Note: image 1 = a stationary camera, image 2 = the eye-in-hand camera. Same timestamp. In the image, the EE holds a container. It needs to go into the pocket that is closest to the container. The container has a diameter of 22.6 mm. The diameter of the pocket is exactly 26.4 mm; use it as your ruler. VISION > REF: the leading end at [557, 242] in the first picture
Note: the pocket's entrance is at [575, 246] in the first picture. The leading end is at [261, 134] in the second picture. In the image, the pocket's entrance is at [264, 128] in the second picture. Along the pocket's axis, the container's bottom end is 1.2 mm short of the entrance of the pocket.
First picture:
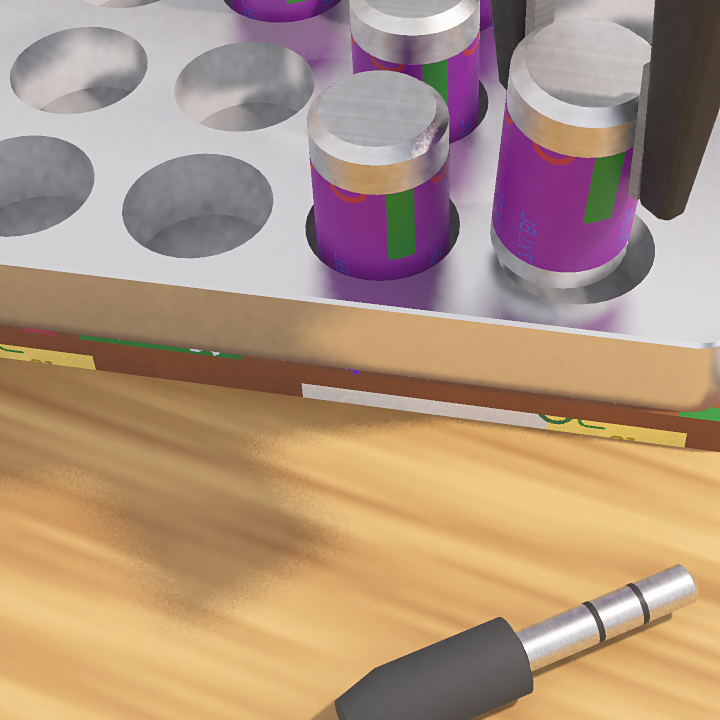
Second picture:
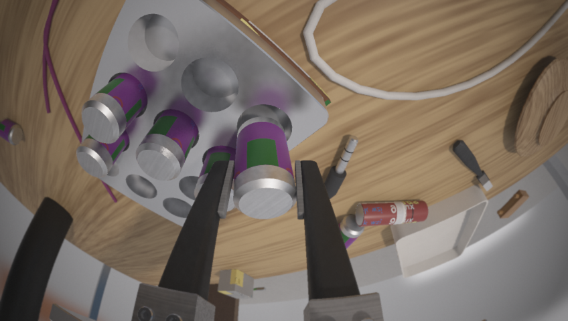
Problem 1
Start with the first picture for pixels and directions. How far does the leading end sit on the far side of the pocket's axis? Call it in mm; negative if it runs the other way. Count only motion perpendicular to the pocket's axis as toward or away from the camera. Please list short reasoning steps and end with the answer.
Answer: The first picture: leading end at [557, 242], pocket at [575, 246]
The second picture: leading end at [261, 134], pocket at [264, 128]
Let g be the gap along the axis, d the offset away from the first picture's camera, and s the offset to the right in the first picture
s ≈ -3.0 mm
In the first picture it looks 0.5 mm out along the axis: 0.71 g + 0.7 d + 0.01 s = 0.5
In the second picture it looks 2.9 mm out along the axis: 0.57 g - 0.45 d - 0.68 s = 2.9
Solving: g = 1.2 mm, d = -0.4 mm
Answer: -0.4
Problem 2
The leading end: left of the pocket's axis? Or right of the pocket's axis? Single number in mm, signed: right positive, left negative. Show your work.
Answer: Leading end at [557, 242], pocket at [575, 246]
Gap along the axis ≈ 1.2 mm
Pushed straight in, it lands at [556, 247]
Its miss has a component of 18.0 px left
Scale that way ≈ 6.06 px/mm
Offset = 18.0 / 6.06 = 3.0 mm
Answer: -3.0
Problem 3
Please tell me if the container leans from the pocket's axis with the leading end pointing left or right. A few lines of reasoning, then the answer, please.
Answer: Leading end at [557, 242]
30 mm back along its center line: [580, 113]
If it were straight, that would be at [568, 100]
The difference has a component of 13.3 px right
At about 6.7 px/mm, that's 13.3 / 6.7 = 2.0 mm
Its back end leans asin(2.0 / 30) = 4° that way, so its leading end points left
Answer: left
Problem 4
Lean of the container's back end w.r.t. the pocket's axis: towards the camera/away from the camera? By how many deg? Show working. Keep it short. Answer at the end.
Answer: Leading end at [557, 242]
30 mm back along its center line: [580, 113]
If it were straight, that would be at [568, 100]
The difference has a component of 11.1 px towards the camera
At about 4.3 px/mm, that's 11.1 / 4.3 = 2.6 mm
Its back end leans asin(2.6 / 30) = 5° that way, so its leading end points away from the camera
Answer: towards, 5°
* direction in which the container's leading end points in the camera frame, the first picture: [-0.01, 0.58, 0.81]
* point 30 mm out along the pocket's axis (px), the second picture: [259, 175]
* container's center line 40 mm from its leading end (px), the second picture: [265, 203]
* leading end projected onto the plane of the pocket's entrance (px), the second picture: [261, 133]
